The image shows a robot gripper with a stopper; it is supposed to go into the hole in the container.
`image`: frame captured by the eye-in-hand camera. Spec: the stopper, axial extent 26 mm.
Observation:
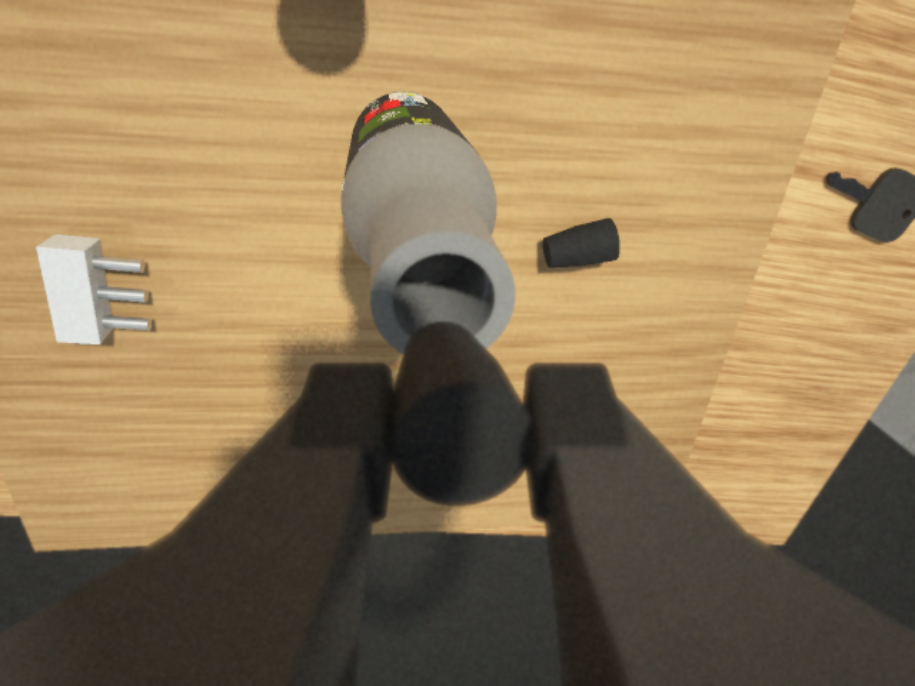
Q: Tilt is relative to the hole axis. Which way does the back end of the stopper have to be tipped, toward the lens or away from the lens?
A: Away from the lens

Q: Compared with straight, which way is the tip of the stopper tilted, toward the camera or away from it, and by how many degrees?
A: Away from the camera, 7°

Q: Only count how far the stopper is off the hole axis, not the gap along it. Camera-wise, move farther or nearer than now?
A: Nearer

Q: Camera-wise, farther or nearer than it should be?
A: Farther

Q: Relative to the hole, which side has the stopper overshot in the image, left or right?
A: Left

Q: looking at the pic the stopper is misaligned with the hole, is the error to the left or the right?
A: to the left

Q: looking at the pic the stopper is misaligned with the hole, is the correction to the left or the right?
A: to the right
